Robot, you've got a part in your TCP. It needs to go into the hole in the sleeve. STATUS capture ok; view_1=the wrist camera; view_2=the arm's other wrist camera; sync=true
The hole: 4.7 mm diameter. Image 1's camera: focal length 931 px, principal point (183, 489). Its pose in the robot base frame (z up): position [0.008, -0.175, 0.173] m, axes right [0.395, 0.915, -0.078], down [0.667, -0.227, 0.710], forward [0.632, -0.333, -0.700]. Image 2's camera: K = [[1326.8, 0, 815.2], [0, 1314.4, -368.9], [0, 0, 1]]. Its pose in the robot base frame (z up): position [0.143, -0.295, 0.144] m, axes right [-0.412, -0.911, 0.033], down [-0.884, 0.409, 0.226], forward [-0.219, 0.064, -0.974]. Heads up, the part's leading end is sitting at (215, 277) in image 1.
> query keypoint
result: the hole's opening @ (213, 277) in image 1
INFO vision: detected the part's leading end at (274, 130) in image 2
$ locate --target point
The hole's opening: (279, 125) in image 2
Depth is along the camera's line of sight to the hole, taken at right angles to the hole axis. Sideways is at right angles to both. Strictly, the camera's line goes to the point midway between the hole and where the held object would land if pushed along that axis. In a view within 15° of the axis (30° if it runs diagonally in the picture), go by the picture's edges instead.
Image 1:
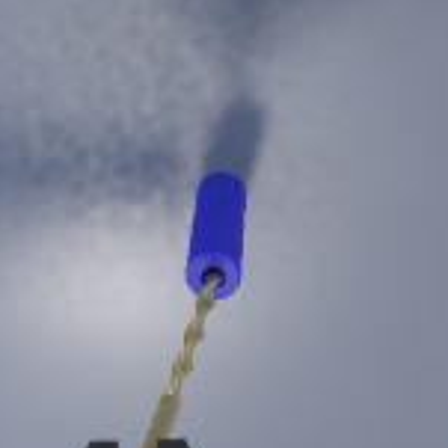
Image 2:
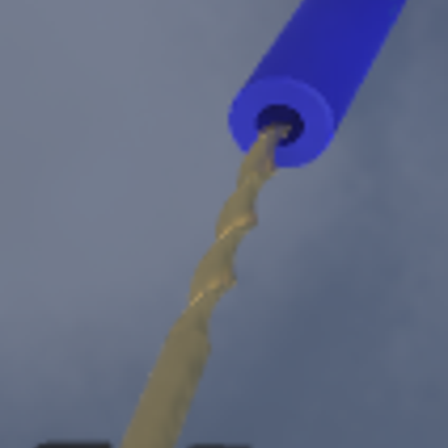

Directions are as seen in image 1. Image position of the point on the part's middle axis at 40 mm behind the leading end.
(158, 433)

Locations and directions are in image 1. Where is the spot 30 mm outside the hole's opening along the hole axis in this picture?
(202, 380)

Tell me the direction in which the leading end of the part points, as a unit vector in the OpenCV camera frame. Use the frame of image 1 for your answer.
[0.24, -0.75, 0.62]

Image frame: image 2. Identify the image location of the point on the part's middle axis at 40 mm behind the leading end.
(159, 418)

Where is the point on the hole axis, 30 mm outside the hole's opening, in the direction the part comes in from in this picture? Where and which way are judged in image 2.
(139, 353)

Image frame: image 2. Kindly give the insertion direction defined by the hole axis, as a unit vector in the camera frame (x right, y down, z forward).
[-0.03, -0.23, 0.97]

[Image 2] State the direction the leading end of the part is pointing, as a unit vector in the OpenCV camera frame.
[-0.20, -0.14, 0.97]

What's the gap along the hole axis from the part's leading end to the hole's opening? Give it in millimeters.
0 mm

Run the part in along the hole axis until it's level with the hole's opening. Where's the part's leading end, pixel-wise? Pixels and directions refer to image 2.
(276, 128)

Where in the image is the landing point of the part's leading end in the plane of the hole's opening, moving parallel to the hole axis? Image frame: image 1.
(215, 276)

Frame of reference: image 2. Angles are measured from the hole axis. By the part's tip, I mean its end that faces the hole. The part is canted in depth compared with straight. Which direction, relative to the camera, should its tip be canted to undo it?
Toward the camera

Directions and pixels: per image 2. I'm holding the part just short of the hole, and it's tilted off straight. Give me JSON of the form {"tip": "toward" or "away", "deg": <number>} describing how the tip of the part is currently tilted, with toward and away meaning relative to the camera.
{"tip": "away", "deg": 9.3}

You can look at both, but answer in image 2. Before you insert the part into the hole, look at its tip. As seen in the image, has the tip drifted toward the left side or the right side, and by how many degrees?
The left side, 5.2 degrees

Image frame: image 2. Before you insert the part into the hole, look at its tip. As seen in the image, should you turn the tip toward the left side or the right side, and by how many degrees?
The right side, 5.2 degrees

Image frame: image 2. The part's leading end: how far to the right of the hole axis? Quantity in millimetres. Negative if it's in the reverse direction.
0

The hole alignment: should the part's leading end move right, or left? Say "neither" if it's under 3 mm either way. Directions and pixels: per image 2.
neither

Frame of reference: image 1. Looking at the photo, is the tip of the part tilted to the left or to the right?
To the right.

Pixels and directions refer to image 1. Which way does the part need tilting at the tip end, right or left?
Left

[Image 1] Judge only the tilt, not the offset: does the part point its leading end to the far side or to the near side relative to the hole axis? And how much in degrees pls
near side, 5.5 deg

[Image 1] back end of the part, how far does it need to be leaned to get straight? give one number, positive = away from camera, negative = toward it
-5.5°
